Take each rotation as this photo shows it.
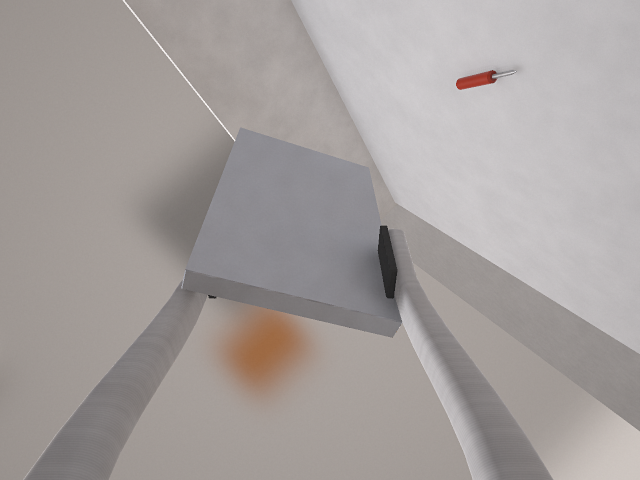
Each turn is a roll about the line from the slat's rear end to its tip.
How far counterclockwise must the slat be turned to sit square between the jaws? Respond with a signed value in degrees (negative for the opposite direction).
+19
